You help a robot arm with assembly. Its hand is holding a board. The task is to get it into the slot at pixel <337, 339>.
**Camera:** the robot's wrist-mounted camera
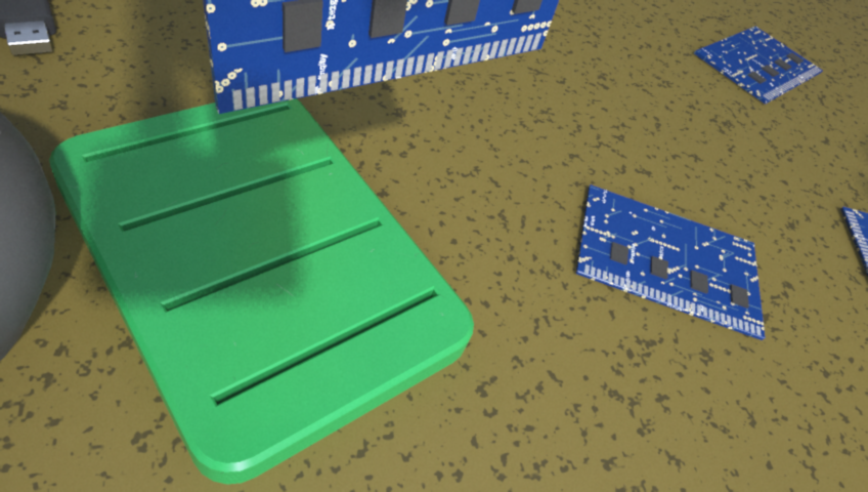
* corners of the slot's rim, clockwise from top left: (215, 394), (432, 288), (436, 294), (219, 402)
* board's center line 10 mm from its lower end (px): (406, 24)
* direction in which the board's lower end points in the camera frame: [-0.18, 0.61, 0.77]
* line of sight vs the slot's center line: 30.6°
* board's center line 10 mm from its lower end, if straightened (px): (408, 24)
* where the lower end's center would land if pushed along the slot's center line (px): (351, 303)
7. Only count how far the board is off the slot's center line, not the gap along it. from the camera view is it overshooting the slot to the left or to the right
to the right
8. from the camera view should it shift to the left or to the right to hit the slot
to the left
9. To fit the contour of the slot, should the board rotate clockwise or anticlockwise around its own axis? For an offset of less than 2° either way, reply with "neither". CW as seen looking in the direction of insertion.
anticlockwise
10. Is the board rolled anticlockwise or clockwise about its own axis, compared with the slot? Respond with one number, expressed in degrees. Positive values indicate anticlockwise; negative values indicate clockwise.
-6.4
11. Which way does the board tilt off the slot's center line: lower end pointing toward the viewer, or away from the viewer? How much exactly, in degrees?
away, 1.5°
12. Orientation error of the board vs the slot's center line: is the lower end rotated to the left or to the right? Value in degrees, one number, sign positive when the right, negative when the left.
1.8
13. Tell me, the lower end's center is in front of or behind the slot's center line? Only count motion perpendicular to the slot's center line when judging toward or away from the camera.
behind
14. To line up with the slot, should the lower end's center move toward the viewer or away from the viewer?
toward
